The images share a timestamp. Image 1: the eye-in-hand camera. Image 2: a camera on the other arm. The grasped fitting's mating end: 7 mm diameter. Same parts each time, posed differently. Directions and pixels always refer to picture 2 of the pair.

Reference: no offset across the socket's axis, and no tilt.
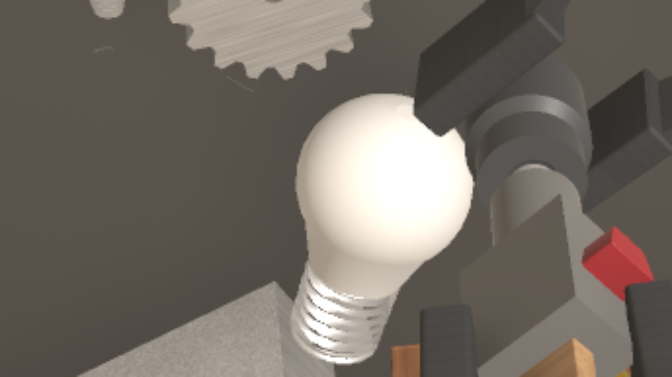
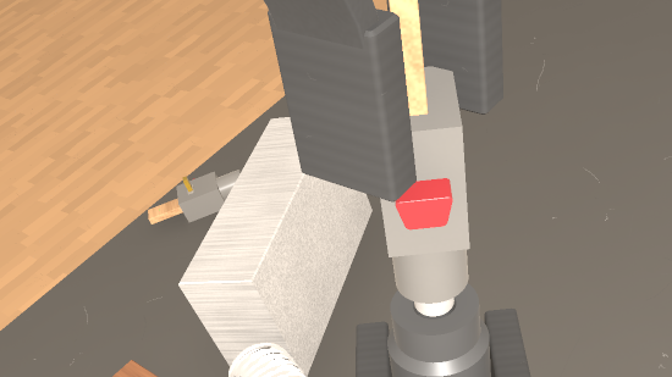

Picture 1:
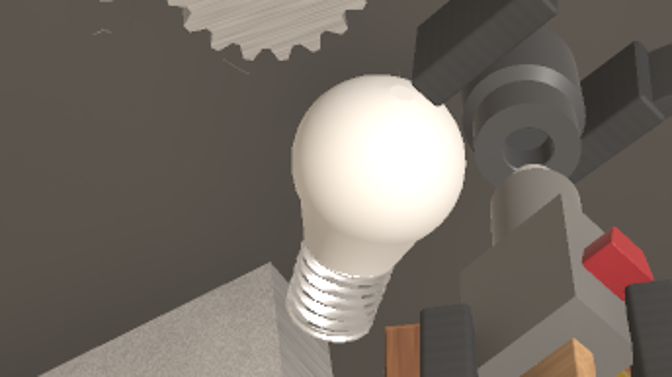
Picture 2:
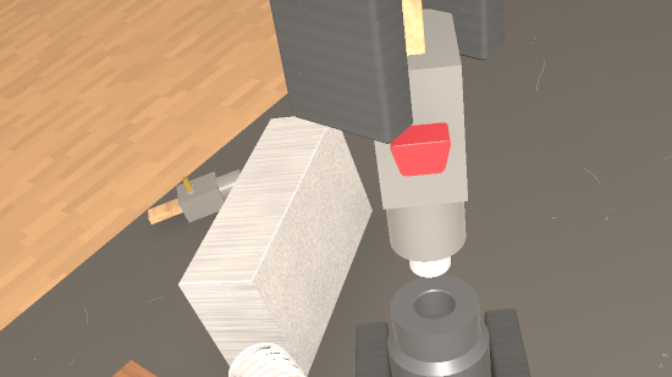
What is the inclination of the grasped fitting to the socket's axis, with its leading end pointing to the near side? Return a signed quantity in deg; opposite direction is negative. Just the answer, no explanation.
0
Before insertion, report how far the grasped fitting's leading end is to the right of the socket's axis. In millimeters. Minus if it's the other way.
0
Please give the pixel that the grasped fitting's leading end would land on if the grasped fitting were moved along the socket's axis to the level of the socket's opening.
(434,304)
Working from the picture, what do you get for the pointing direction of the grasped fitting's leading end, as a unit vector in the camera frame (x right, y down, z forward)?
[0.07, 0.71, 0.70]

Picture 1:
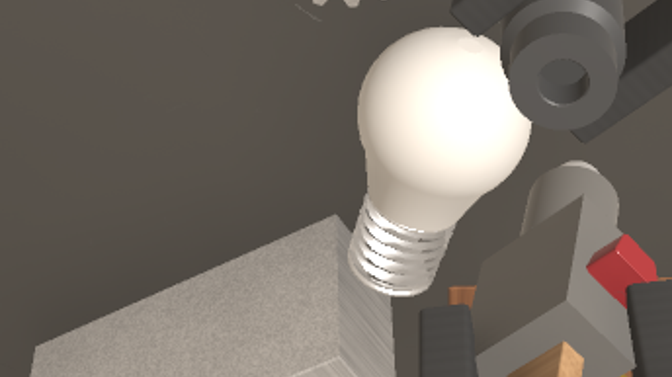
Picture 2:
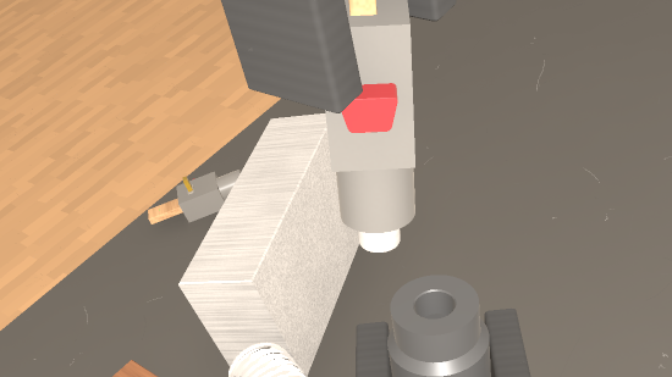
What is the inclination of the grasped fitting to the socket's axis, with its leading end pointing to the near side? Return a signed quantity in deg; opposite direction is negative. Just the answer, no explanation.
5
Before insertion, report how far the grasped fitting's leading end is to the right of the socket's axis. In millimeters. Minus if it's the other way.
-8
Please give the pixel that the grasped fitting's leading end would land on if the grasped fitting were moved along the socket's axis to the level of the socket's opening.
(387,292)
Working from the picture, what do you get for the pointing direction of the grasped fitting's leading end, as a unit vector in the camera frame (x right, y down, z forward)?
[0.03, 0.77, 0.64]

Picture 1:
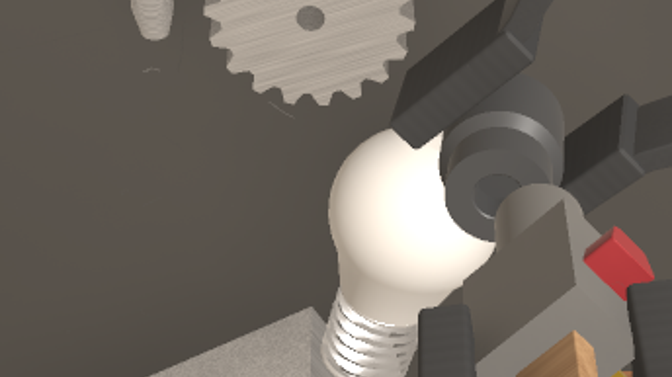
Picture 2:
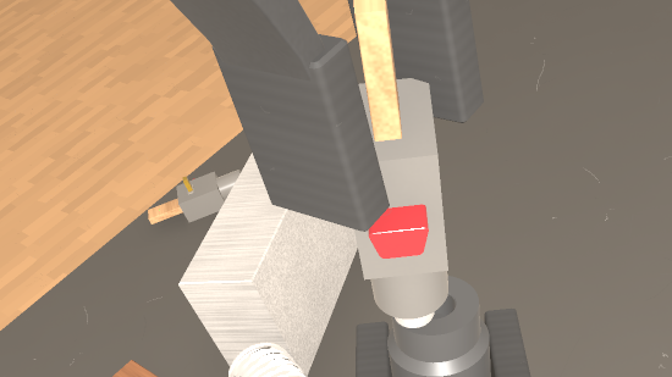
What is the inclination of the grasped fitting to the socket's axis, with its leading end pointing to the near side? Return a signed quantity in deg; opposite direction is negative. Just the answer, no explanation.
-5
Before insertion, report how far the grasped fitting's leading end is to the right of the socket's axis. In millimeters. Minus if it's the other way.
-4
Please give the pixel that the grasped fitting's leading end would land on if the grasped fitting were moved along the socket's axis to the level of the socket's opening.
(415,323)
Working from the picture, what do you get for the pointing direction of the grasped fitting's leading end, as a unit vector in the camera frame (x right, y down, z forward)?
[0.09, 0.64, 0.77]

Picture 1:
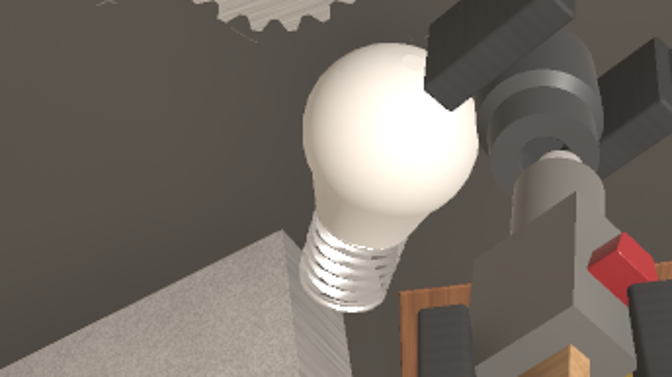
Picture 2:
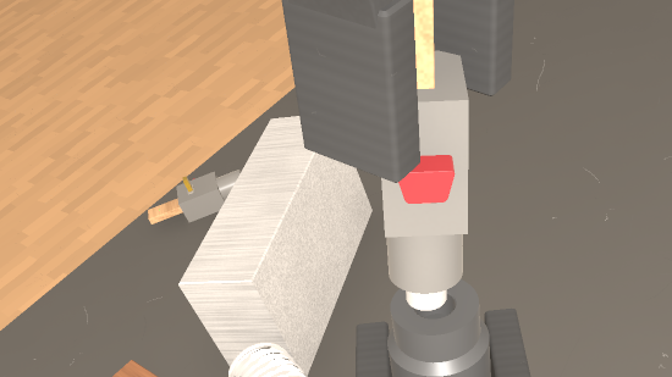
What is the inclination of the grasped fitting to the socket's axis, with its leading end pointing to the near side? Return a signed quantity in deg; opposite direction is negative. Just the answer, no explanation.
5
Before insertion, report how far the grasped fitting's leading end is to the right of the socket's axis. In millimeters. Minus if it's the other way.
-1
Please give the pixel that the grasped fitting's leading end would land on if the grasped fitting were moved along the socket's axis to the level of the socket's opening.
(427,310)
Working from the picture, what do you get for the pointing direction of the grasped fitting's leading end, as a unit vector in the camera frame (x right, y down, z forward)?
[0.02, 0.77, 0.64]
